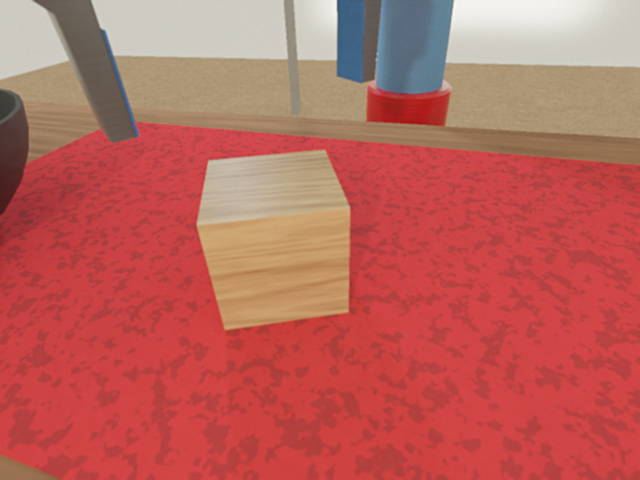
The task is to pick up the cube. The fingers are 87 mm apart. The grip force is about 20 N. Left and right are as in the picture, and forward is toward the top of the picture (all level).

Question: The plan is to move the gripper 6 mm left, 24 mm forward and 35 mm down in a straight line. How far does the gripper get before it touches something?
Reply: All the way
